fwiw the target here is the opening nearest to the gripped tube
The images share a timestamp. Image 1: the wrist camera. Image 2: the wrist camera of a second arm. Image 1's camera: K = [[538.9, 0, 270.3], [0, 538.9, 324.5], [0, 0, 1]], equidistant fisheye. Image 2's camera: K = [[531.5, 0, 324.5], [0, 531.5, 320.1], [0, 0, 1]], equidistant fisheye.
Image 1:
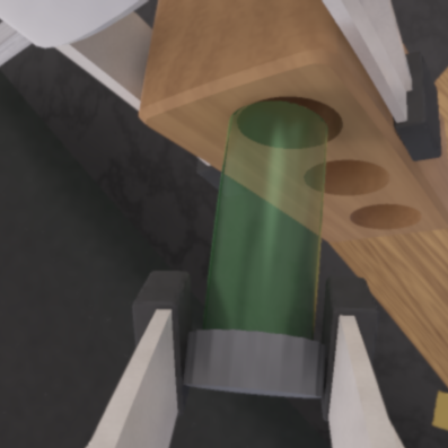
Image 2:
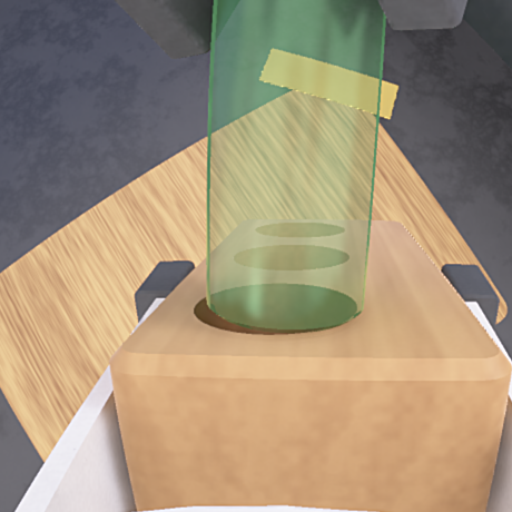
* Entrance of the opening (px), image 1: (289, 124)
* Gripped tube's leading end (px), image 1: (278, 124)
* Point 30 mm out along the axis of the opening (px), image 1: (287, 241)
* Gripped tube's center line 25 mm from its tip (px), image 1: (268, 220)
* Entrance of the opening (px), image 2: (275, 305)
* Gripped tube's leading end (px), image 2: (285, 305)
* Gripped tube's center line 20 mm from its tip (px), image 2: (290, 172)
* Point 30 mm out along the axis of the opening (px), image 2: (273, 109)
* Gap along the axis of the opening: 0.8 mm
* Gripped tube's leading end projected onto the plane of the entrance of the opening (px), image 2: (285, 310)
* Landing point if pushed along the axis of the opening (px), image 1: (278, 122)
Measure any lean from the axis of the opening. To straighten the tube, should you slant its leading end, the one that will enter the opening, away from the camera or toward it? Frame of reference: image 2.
toward
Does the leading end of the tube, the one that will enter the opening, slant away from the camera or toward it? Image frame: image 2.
away
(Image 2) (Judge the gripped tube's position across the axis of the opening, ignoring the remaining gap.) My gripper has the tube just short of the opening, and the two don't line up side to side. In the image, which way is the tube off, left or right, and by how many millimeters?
Right, 1.5 mm
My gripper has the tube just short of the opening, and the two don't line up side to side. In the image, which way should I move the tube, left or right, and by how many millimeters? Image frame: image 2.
Left, 1.5 mm
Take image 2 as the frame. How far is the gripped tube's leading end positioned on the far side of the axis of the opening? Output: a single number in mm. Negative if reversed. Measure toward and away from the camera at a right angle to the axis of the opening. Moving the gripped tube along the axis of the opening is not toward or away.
-2.6
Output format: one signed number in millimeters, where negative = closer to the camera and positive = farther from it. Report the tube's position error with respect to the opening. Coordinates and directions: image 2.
-2.6
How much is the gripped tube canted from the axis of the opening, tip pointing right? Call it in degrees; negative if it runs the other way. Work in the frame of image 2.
-3
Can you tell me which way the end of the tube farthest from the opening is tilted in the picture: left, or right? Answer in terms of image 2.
Right
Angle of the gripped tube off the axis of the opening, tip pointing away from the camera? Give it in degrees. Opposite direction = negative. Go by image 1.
0
